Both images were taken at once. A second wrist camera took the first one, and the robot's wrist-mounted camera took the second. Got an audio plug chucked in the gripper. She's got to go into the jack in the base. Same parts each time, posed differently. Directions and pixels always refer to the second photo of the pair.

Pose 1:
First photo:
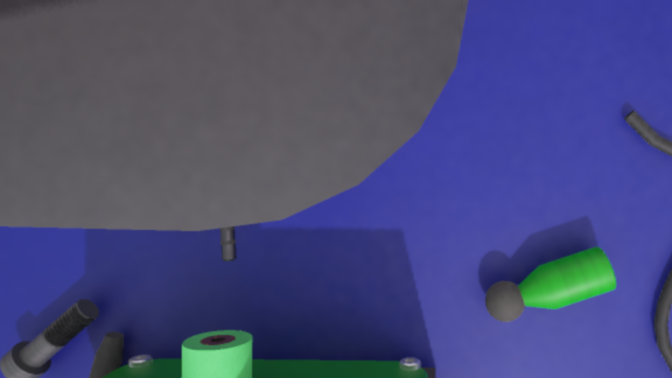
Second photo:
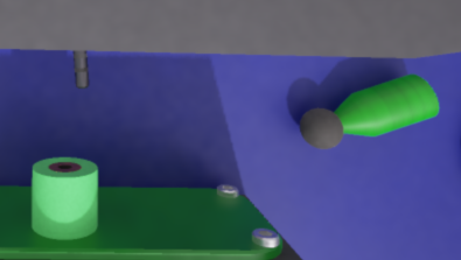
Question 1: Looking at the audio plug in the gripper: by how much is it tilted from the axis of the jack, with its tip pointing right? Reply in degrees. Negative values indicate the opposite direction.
5
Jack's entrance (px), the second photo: (64, 167)

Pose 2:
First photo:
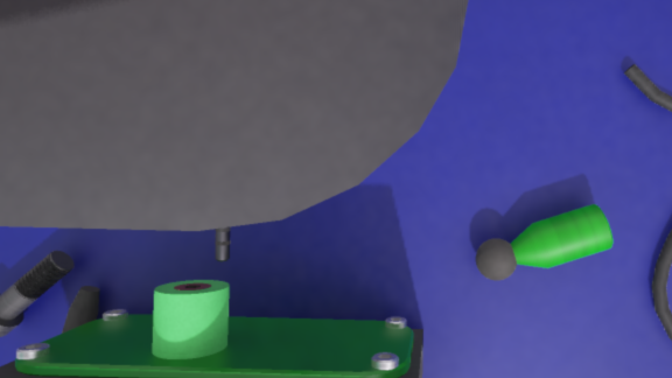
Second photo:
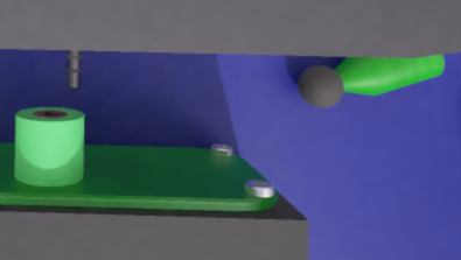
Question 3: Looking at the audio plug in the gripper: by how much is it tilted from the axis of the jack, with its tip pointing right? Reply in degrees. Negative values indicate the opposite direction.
0
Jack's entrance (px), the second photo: (50, 114)

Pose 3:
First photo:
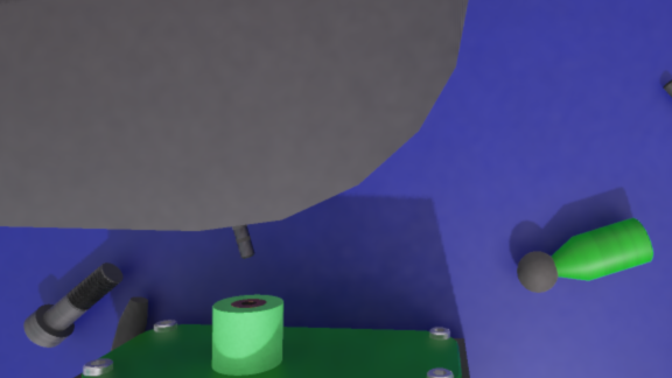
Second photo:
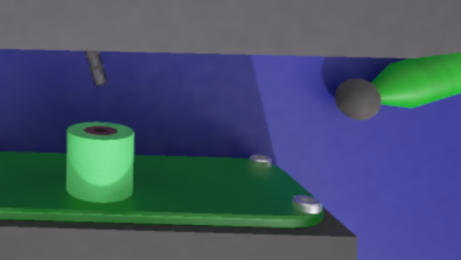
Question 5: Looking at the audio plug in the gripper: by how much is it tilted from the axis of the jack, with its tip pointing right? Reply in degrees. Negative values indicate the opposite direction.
18
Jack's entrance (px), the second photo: (100, 130)
